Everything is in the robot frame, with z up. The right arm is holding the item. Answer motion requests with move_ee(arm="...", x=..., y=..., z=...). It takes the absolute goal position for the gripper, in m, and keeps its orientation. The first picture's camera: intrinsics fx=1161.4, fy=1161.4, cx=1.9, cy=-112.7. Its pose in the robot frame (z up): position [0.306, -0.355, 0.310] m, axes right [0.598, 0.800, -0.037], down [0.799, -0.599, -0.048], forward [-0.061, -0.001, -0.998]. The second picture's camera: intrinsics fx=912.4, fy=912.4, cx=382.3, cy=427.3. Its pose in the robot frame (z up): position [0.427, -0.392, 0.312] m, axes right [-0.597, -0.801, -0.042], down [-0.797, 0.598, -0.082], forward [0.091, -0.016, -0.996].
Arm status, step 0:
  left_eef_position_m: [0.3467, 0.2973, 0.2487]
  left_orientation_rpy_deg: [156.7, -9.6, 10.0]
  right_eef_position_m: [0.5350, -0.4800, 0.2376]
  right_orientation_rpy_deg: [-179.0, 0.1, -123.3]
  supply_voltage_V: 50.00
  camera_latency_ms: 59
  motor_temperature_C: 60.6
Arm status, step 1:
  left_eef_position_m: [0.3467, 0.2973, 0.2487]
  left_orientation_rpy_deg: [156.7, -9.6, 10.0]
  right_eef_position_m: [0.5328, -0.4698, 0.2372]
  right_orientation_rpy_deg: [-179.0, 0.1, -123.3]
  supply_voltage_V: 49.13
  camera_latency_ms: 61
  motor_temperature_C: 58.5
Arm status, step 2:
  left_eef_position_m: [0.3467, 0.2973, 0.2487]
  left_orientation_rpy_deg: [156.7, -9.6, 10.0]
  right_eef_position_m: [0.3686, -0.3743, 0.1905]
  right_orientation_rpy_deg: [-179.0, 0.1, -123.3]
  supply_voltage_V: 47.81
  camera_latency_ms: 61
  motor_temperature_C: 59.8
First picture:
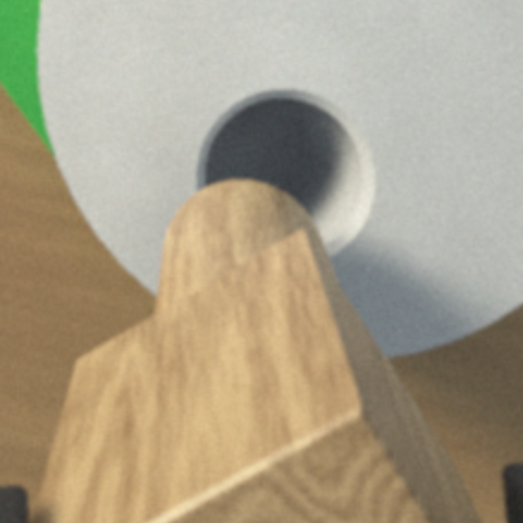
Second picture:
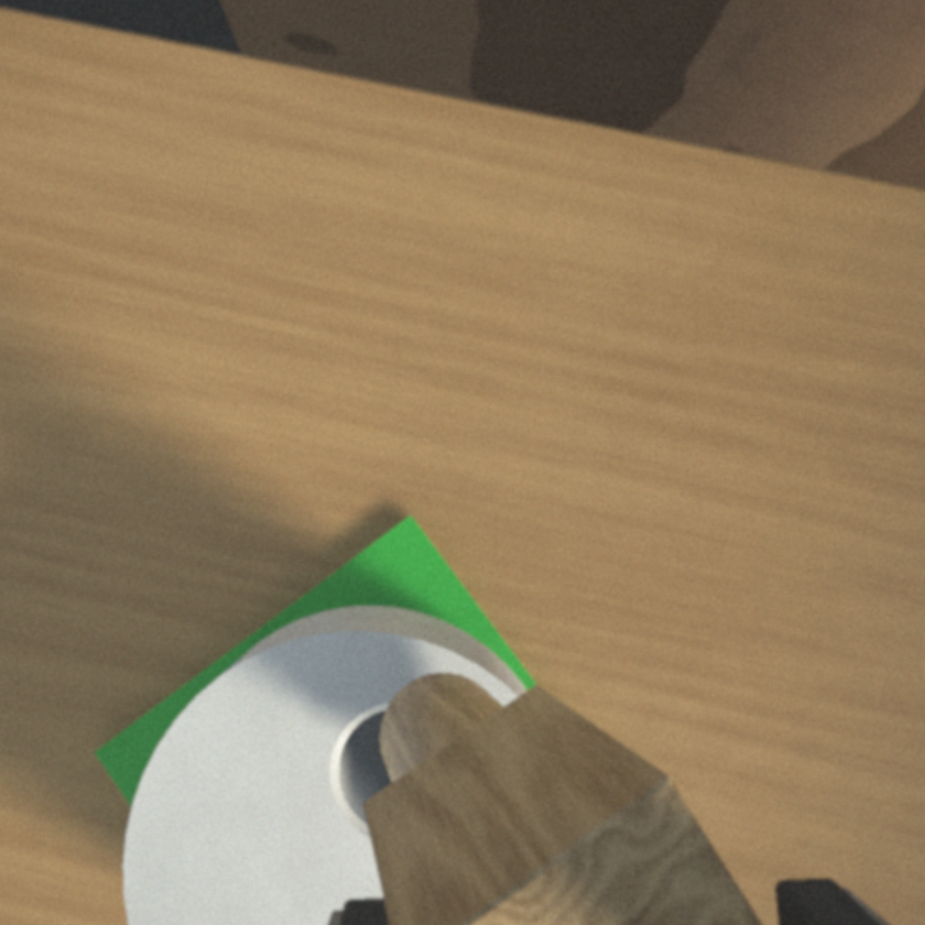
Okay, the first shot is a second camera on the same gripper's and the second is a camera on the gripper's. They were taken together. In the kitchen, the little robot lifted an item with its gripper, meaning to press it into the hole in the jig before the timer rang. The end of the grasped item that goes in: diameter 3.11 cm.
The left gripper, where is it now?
[0.3467, 0.2973, 0.2487]
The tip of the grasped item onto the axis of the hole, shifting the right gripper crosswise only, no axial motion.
move_ee(arm="right", x=0.3646, y=-0.3578, z=0.1905)
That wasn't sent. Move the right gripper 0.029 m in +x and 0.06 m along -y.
move_ee(arm="right", x=0.3976, y=-0.4343, z=0.1905)
